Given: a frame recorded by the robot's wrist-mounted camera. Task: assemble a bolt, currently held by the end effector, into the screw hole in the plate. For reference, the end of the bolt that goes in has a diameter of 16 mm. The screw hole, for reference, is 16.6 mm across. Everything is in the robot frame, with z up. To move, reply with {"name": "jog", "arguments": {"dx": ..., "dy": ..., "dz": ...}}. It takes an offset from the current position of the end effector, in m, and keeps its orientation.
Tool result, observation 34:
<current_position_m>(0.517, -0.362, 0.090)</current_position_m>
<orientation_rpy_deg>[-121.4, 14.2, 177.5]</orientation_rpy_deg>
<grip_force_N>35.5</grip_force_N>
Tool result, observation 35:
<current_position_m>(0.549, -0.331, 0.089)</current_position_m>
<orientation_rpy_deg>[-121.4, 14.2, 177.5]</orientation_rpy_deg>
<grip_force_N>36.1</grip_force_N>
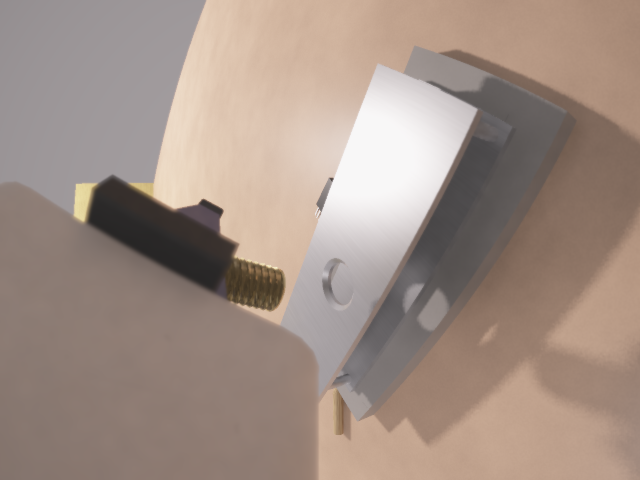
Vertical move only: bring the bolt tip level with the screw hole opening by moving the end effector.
{"name": "jog", "arguments": {"dx": 0.000, "dy": 0.000, "dz": -0.024}}

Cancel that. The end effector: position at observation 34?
(0.517, -0.362, 0.090)

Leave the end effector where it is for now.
{"name": "jog", "arguments": {"dx": 0.000, "dy": 0.000, "dz": 0.000}}
